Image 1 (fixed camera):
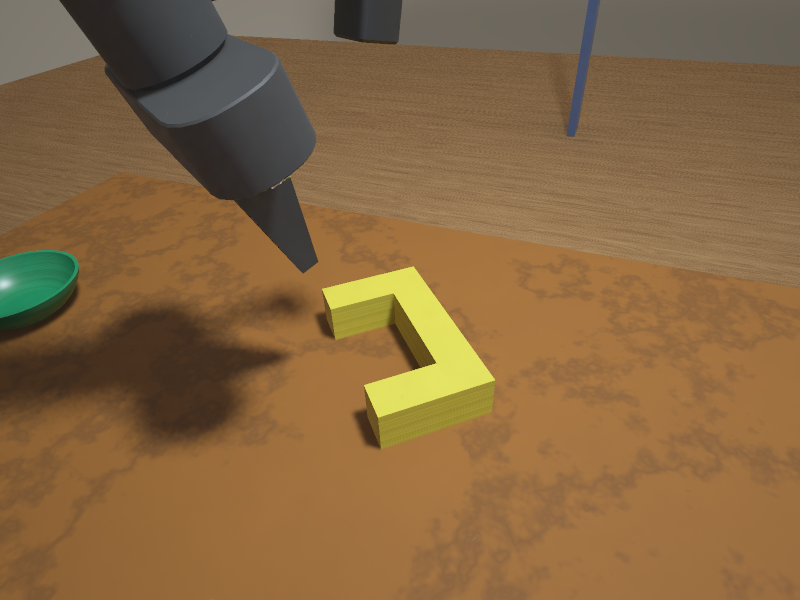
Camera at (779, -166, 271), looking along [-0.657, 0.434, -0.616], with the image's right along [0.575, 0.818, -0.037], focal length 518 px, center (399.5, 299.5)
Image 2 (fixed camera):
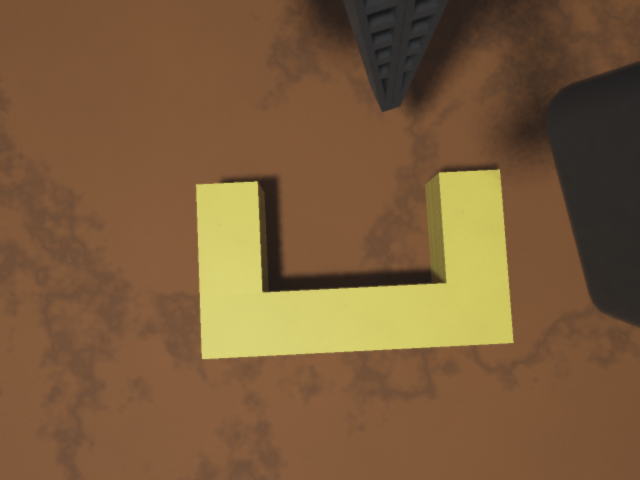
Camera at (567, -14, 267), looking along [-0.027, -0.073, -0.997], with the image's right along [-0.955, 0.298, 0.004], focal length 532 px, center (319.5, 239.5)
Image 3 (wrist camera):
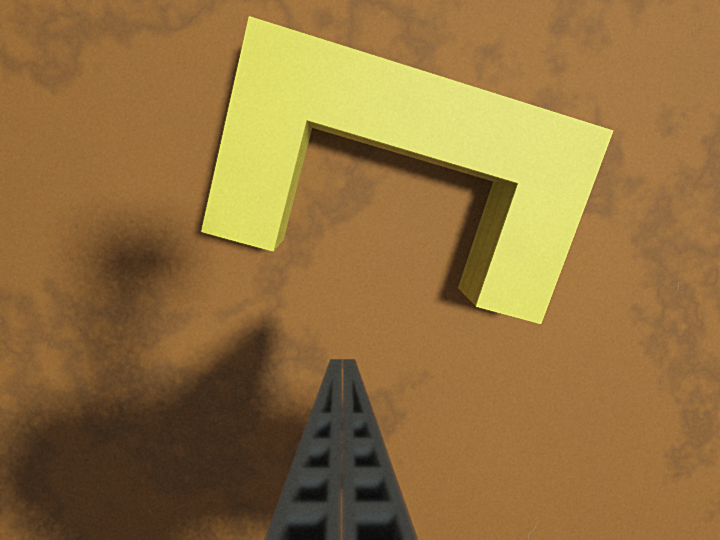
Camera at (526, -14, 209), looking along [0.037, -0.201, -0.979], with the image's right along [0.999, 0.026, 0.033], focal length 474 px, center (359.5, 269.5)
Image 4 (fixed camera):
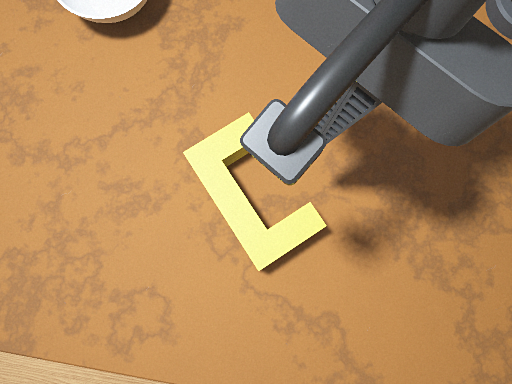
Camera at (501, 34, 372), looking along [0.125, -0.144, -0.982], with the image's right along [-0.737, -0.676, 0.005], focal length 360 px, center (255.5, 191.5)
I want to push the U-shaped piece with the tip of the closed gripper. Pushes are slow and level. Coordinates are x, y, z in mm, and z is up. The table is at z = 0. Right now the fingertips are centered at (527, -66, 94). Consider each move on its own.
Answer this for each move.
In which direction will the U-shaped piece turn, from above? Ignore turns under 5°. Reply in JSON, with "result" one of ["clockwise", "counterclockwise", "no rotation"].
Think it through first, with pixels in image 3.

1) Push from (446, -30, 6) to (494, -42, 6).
Center of mass: (407, 159)
Path: (152, 206) to (268, 238)
Looking along the push, its line passes 47 mm right of the center of mass.
Pushing on the right turns it counterclockwise.
Answer: {"result": "counterclockwise"}

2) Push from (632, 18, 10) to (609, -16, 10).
Center of mass: (407, 159)
Path: (608, 97) to (543, 182)
Looking along the push, its line passes 52 mm left of the center of mass.
Pushing on the left turns it clockwise.
Answer: {"result": "clockwise"}

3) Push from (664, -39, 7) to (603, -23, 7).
Center of mass: (407, 159)
Path: (657, 238) to (522, 198)
Looking along the push, its line passes 1 mm left of the center of mass.
That leaves almost no lever to turn it.
Answer: {"result": "no rotation"}

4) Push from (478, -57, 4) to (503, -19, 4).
Center of mass: (407, 159)
Path: (231, 269) to (288, 182)
Looking along the push, its line passes 35 mm left of the center of mass.
Pushing on the left turns it clockwise.
Answer: {"result": "clockwise"}

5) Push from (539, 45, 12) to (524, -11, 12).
Center of mass: (407, 159)
Path: (380, 14) to (339, 163)
Looking along the push, its line passes 26 mm right of the center of mass.
Pushing on the right turns it counterclockwise.
Answer: {"result": "counterclockwise"}

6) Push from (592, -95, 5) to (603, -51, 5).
Center of mass: (407, 159)
Path: (483, 355) to (516, 261)
Looking along the push, its line passes 61 mm right of the center of mass.
Pushing on the right turns it counterclockwise.
Answer: {"result": "counterclockwise"}
